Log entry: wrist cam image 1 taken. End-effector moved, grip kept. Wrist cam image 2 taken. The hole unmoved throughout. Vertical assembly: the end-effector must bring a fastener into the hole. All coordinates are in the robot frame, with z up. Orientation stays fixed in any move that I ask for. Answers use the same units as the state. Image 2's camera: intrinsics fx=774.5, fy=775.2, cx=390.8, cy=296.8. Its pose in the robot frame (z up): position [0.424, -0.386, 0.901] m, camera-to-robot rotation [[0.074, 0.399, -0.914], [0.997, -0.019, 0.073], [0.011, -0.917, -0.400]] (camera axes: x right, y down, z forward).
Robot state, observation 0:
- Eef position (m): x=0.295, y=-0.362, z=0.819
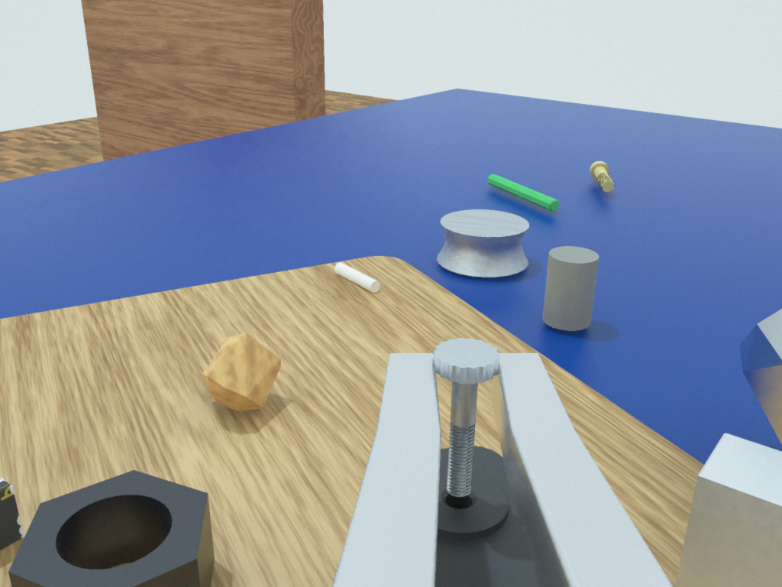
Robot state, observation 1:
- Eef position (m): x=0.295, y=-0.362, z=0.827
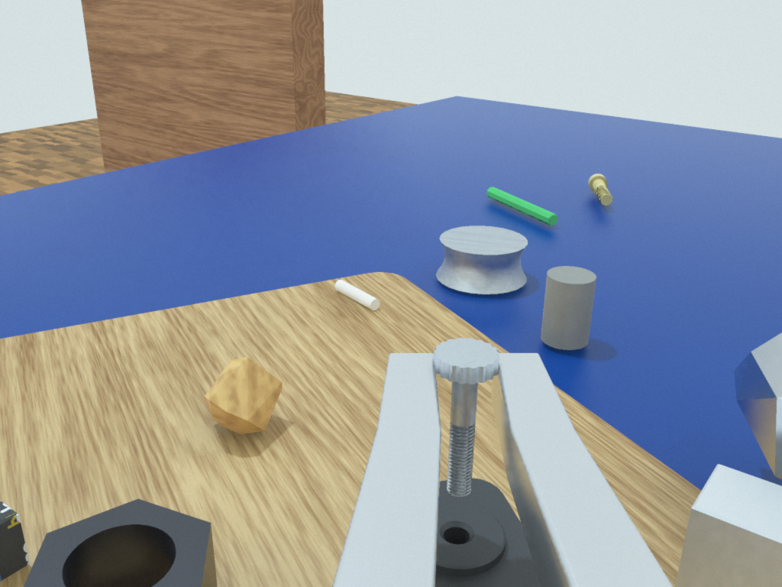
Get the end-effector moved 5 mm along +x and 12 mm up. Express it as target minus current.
x=0.005, y=0.000, z=0.012
